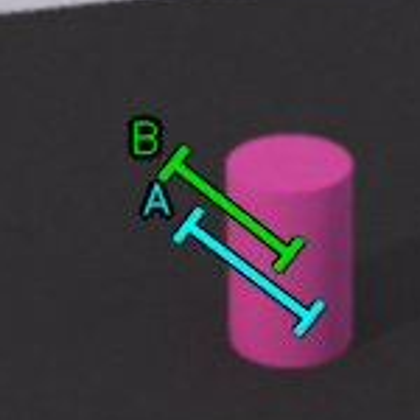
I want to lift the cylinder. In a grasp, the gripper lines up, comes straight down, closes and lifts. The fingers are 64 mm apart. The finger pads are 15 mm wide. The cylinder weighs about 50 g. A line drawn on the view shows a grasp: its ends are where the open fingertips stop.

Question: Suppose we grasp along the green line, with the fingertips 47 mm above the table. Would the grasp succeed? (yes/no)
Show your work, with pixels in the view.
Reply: Open fingertips: [173, 163] and [288, 254]
Way in: clear.
The fingers overlap it by 10 mm from their tips.
They meet a corner or a slope.
That's too steep for friction to hold.
Answer: no
